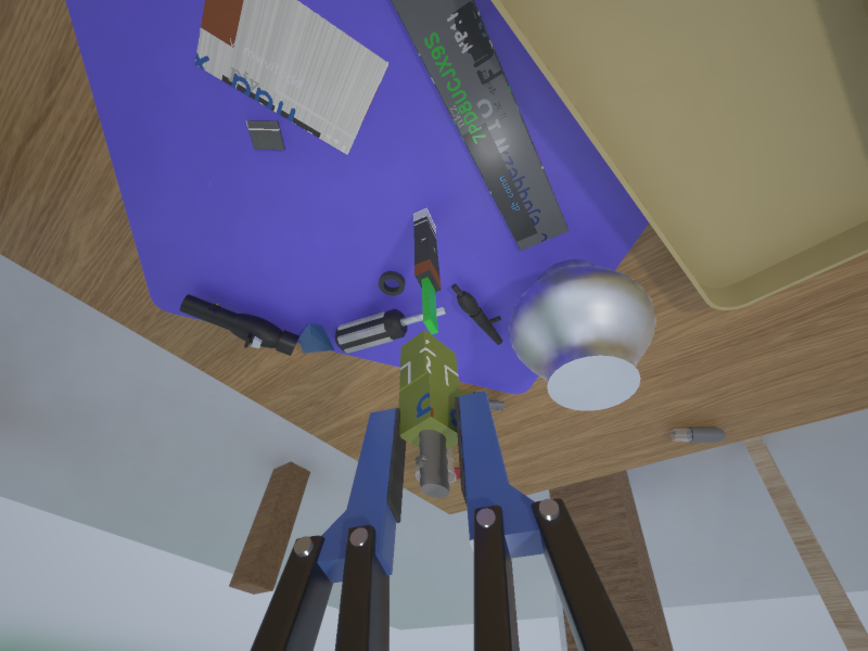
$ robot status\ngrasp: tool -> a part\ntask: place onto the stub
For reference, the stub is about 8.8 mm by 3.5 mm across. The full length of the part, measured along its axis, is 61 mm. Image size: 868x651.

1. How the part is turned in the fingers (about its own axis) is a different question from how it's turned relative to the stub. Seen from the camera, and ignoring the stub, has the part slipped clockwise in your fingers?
No

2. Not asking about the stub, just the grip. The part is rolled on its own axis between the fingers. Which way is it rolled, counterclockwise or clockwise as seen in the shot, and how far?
Counterclockwise, 29.0°

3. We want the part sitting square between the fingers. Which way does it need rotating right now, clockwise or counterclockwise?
It needs rotating clockwise, by 29.0°.

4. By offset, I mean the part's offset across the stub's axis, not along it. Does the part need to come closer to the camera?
No.

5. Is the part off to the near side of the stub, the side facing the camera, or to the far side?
near

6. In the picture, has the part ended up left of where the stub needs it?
Yes

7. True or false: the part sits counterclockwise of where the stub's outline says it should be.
True.

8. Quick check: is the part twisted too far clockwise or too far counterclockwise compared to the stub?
counterclockwise
